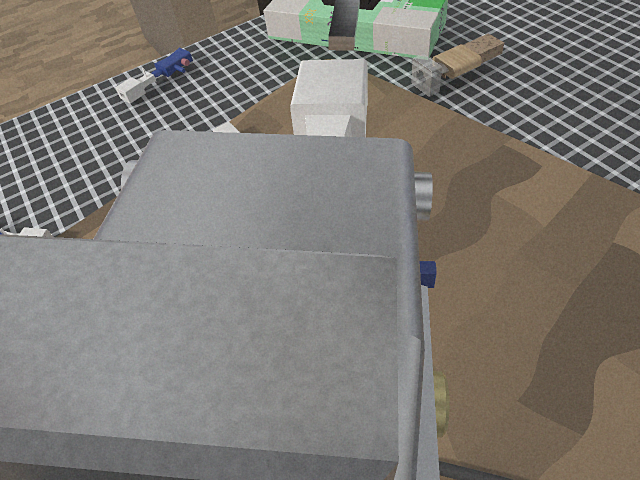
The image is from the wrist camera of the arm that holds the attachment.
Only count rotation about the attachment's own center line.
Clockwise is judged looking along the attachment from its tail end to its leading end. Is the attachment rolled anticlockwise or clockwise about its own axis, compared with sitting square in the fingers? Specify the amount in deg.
Anticlockwise, 2.7°
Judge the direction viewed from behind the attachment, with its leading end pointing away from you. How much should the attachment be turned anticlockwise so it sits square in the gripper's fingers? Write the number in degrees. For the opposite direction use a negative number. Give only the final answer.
-2.7
